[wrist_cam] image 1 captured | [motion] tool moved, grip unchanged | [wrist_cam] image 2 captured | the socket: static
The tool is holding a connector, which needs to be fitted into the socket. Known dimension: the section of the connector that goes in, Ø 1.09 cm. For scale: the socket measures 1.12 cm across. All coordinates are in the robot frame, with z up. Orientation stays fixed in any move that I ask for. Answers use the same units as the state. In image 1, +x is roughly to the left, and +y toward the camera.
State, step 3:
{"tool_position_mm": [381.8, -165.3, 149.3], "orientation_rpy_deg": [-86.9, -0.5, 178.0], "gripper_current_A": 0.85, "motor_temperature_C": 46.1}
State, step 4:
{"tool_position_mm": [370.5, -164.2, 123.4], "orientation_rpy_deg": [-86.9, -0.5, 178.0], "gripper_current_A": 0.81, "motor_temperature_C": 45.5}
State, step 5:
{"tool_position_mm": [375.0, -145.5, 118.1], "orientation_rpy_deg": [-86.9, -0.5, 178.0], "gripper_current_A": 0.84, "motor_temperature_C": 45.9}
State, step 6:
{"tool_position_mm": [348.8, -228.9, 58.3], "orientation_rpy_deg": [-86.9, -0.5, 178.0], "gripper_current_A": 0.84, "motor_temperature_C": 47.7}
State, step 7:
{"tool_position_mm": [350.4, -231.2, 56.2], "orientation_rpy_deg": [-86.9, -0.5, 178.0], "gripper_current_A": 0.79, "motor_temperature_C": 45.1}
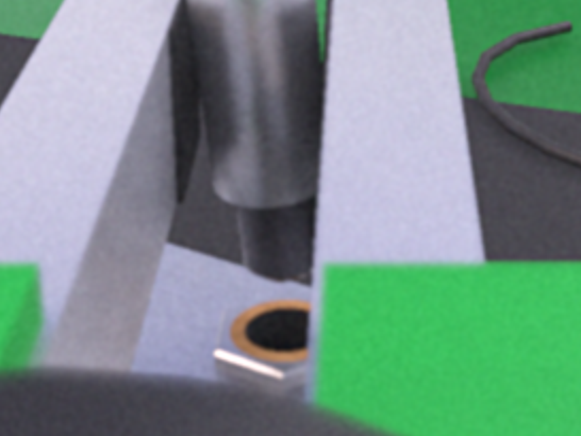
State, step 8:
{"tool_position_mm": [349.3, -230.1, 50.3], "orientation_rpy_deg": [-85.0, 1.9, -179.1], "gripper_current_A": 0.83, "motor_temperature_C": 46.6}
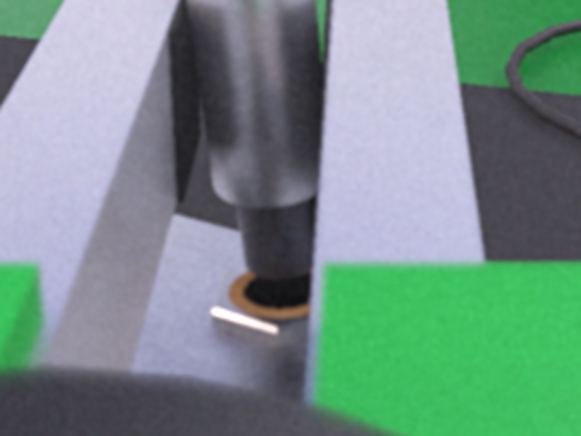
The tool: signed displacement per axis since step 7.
[-1.1, 1.1, -5.9]

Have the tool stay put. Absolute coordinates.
[349.3, -230.1, 50.3]
